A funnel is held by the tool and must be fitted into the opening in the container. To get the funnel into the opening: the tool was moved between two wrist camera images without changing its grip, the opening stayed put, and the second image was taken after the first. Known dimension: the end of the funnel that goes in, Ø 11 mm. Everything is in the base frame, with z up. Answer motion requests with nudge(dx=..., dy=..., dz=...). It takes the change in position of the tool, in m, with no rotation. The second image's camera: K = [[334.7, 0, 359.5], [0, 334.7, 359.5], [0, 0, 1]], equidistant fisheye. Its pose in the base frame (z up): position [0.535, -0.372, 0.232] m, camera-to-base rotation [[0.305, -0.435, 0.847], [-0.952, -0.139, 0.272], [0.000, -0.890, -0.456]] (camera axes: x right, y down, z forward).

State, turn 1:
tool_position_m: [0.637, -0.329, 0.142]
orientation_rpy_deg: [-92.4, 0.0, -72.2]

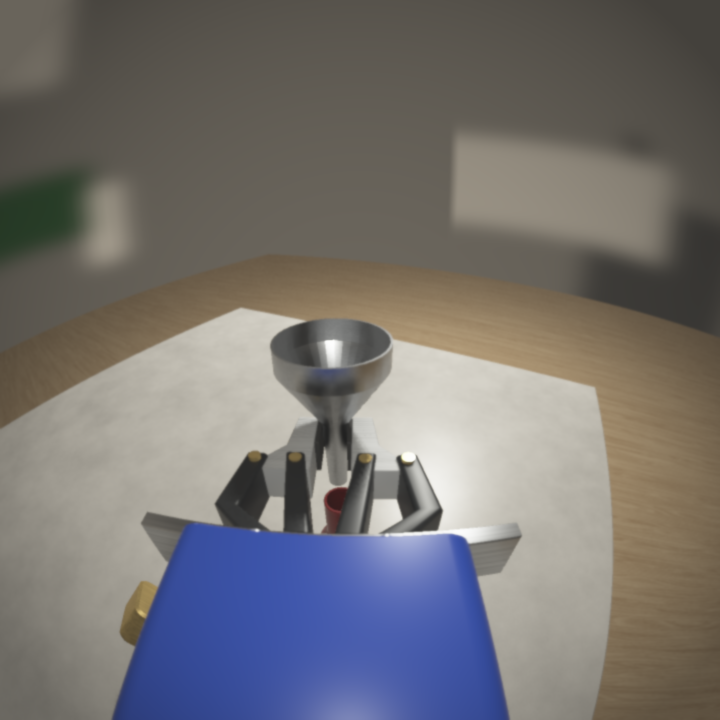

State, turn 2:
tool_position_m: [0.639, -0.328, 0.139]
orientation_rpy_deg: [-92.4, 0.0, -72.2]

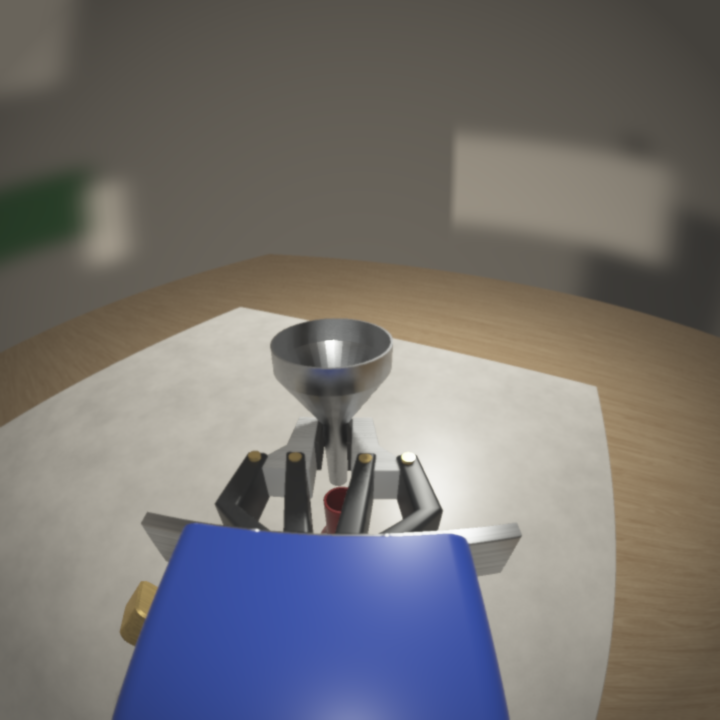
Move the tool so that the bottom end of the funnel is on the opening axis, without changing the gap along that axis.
nudge(dx=0.000, dy=-0.001, dz=0.000)
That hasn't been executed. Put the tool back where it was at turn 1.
nudge(dx=-0.002, dy=-0.001, dz=0.003)
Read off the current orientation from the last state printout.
[-92.4, 0.0, -72.2]
